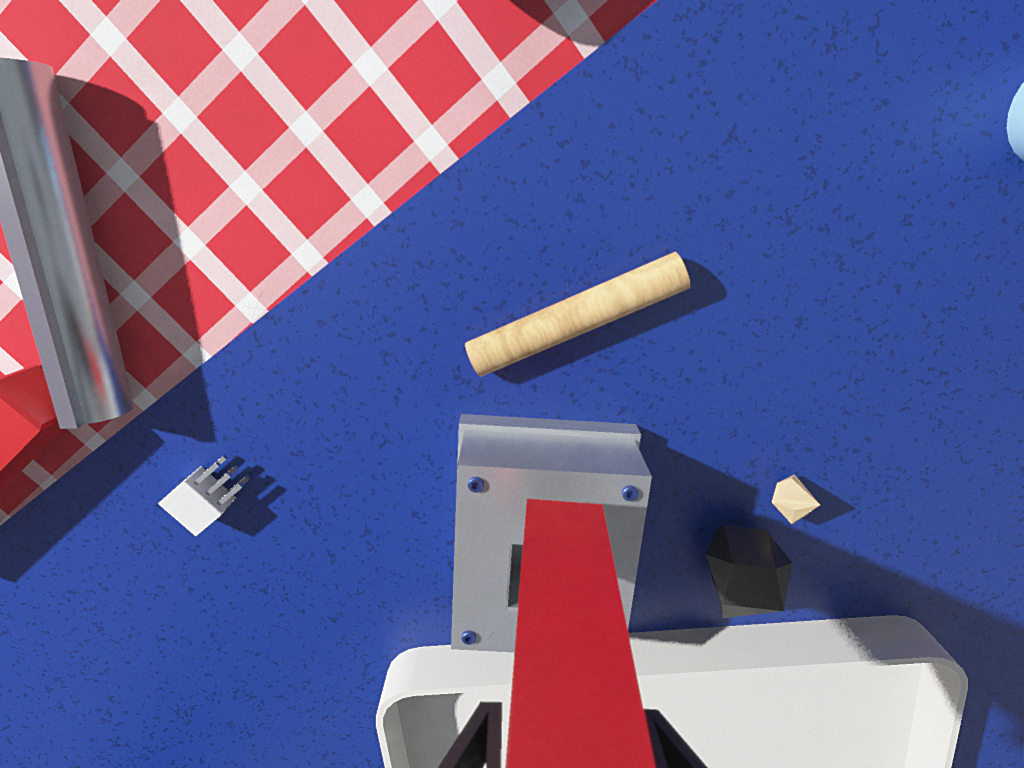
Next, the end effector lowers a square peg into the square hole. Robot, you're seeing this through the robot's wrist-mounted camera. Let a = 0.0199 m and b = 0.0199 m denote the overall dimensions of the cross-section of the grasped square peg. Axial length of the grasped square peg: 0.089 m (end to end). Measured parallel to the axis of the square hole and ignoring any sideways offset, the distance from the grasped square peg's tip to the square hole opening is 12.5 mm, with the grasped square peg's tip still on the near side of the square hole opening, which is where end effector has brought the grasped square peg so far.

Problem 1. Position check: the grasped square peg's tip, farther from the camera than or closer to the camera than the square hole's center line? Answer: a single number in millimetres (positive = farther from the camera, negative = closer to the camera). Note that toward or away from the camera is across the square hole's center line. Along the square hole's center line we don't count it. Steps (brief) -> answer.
Tip at (561, 533), square hole at (547, 579)
Gap along the axis ≈ 12.5 mm
Pushed straight in, it lands at (558, 508)
Its miss has a component of 70.0 px closer to the camera
Scale that way ≈ 2.9 px/mm
Offset = 70.0 / 2.9 = 24.1 mm
Final answer: -24.1
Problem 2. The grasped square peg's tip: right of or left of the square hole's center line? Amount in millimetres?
5.4 mm right
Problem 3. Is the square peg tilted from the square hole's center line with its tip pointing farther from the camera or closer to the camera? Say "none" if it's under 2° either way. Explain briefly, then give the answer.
If it were straight, the square peg would be seen about 33° from end-on
It's seen about 29° from end-on
Its back end leans 33 - 29 = 4° closer to the camera, so its tip points farther from the camera
Final answer: Farther
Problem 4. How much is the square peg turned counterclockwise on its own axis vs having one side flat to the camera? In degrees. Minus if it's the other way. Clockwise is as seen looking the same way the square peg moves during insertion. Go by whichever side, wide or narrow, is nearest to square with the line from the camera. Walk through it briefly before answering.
Across its tip, its midline runs from (528, 530) to (594, 535)
Square to the camera, that would run from (528, 533) to (594, 532)
So it's rolled about 7° clockwise
Final answer: -7
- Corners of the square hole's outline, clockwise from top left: (512, 545), (588, 550), (580, 612), (507, 608)
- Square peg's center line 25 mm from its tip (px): (563, 588)
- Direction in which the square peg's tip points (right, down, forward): [0.06, -0.25, 0.97]
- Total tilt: 5°
